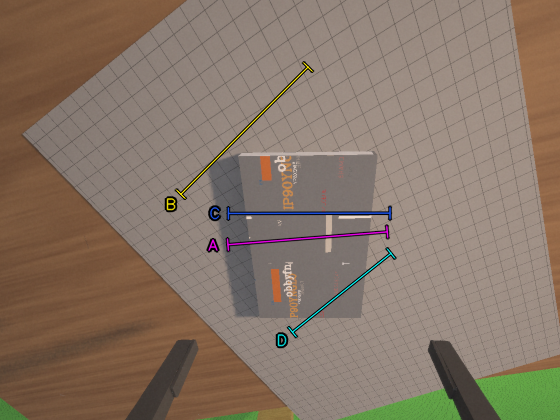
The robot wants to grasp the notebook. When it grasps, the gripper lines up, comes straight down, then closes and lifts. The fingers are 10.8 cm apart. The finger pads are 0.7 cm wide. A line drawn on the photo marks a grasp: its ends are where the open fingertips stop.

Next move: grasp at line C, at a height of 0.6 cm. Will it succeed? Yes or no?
Yes
